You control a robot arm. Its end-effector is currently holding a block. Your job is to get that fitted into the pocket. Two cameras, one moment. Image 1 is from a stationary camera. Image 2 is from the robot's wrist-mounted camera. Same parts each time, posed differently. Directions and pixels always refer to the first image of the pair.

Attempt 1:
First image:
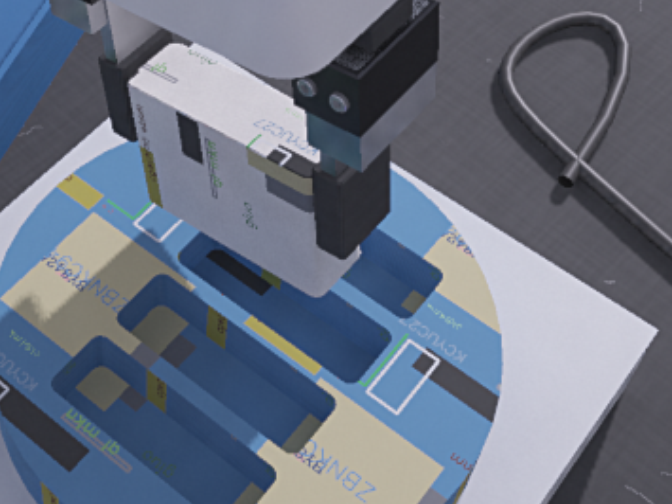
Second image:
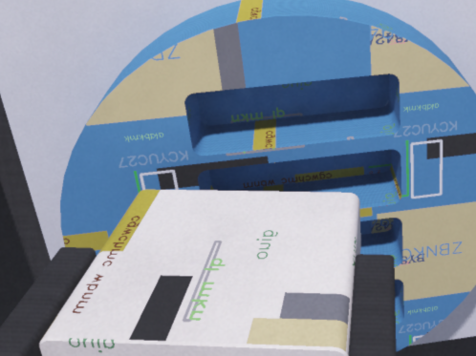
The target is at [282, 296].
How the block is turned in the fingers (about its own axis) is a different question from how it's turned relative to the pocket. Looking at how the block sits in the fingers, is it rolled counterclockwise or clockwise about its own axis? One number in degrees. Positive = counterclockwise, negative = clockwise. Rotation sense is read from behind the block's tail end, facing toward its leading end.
0.0

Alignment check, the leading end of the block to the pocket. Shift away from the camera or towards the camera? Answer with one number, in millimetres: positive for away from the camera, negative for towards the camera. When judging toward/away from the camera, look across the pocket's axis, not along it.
-10.4

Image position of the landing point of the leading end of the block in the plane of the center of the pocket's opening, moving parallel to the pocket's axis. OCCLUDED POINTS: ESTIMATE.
[247, 257]

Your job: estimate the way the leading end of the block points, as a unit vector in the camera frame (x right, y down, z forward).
[0.12, 0.75, 0.65]

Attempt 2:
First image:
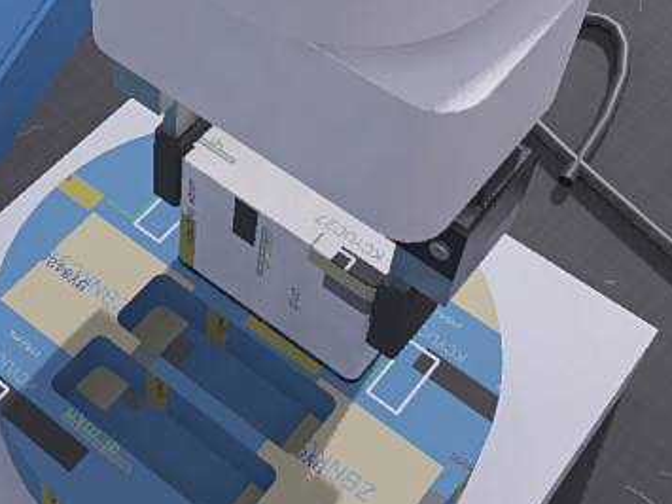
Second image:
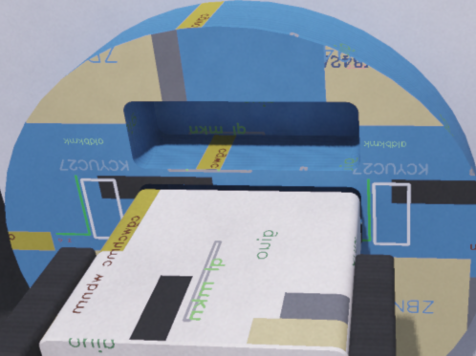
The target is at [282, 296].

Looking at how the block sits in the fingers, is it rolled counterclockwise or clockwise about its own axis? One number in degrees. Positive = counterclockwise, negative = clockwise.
0.0

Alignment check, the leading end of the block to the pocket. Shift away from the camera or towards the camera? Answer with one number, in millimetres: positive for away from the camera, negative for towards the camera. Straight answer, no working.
0.0

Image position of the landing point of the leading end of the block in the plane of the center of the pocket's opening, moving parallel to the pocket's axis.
[282, 296]

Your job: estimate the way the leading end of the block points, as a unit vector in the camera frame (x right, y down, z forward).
[-0.02, 0.67, 0.74]

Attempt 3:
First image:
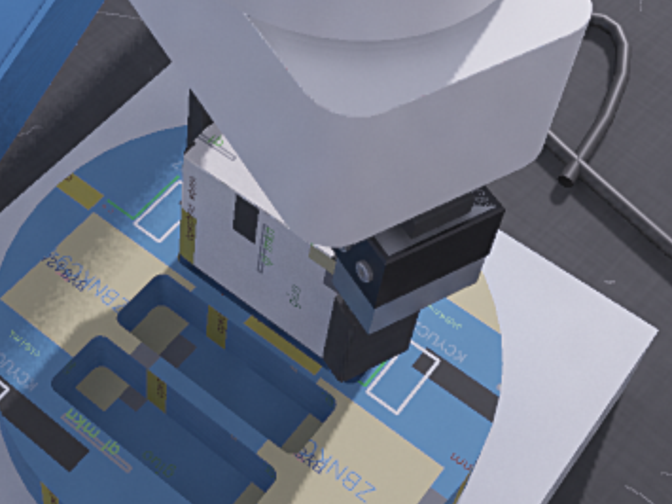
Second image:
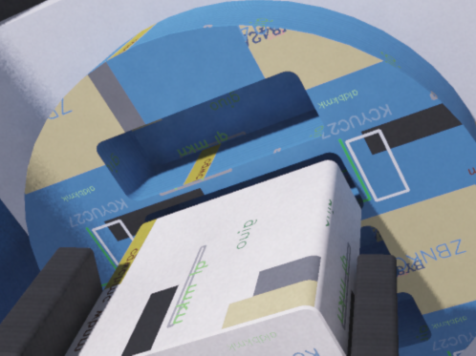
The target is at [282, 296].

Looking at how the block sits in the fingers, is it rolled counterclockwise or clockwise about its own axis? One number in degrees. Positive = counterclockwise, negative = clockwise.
+22.1

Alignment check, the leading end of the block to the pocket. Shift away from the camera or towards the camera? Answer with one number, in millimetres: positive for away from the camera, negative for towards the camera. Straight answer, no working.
-0.1

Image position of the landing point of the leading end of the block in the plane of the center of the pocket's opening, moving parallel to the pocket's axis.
[282, 295]

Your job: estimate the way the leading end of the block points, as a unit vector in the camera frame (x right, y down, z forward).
[-0.02, 0.66, 0.75]

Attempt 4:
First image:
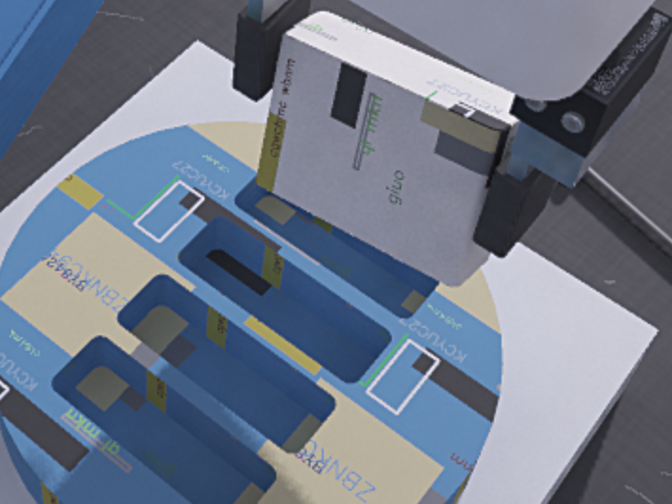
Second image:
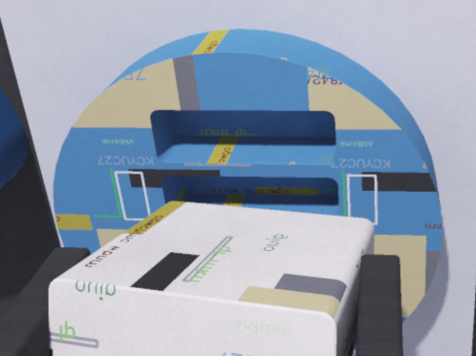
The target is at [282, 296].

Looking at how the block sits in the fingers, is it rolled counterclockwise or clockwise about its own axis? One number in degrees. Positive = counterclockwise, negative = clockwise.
-1.0

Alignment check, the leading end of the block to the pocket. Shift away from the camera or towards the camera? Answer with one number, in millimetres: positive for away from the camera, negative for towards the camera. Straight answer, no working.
-6.1

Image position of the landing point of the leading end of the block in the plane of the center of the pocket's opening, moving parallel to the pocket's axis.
[352, 291]

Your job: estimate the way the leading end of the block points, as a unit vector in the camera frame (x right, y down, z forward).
[-0.12, 0.87, 0.47]

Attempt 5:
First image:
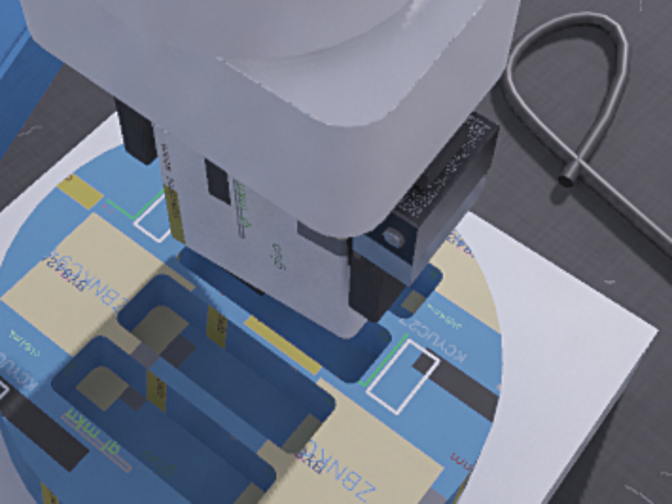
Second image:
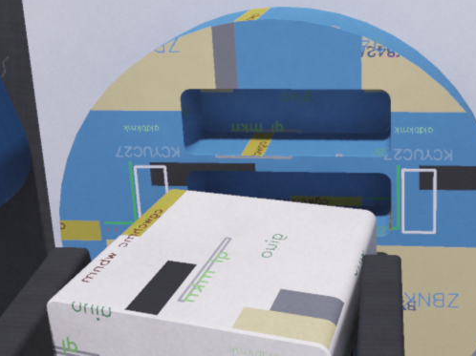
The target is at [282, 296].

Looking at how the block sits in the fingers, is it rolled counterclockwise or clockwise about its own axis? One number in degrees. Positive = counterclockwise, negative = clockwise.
0.0

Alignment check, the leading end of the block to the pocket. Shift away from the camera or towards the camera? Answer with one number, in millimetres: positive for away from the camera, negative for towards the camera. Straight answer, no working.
-1.3

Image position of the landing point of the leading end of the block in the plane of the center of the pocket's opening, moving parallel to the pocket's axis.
[272, 290]

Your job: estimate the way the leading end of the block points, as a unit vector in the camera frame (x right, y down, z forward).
[0.11, 0.74, 0.67]

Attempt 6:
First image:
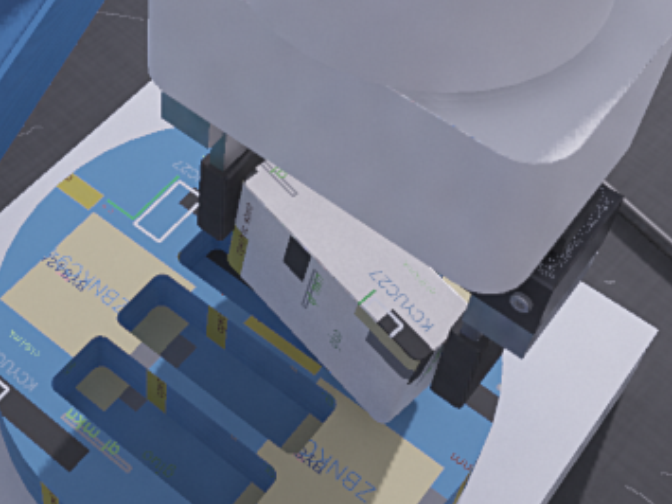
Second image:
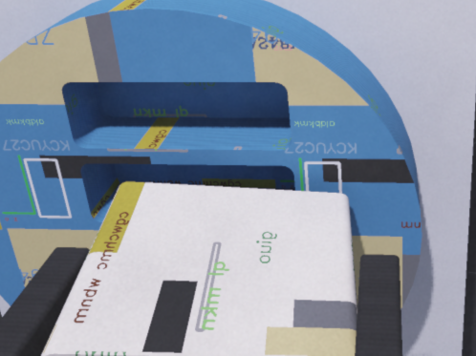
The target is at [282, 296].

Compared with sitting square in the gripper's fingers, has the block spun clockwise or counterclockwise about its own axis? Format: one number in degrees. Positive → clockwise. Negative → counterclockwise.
+9.4

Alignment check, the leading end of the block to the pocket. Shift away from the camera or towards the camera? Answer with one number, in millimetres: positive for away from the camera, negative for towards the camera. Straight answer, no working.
+7.6

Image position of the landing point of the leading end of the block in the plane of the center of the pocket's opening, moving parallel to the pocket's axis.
[324, 330]

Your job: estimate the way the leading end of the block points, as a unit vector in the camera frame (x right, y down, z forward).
[-0.05, 0.55, 0.83]
